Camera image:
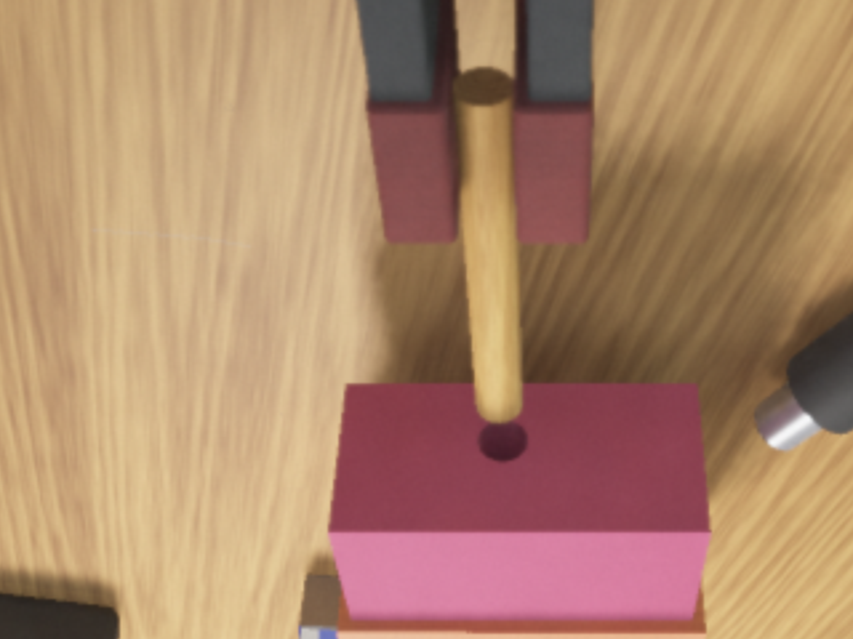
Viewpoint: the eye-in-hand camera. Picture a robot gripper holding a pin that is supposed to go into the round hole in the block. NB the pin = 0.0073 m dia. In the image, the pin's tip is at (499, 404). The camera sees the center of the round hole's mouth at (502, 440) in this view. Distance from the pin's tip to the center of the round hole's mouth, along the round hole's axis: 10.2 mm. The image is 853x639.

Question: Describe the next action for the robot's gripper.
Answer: It's lined up and straight, so slide it straight in.
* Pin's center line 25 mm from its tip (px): (494, 300)
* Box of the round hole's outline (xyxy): [477, 420, 528, 461]
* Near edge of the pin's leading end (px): (500, 422)
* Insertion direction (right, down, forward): [0.00, 0.59, 0.81]
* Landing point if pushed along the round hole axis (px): (501, 440)
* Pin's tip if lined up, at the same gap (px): (501, 404)
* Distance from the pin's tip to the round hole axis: 0 mm
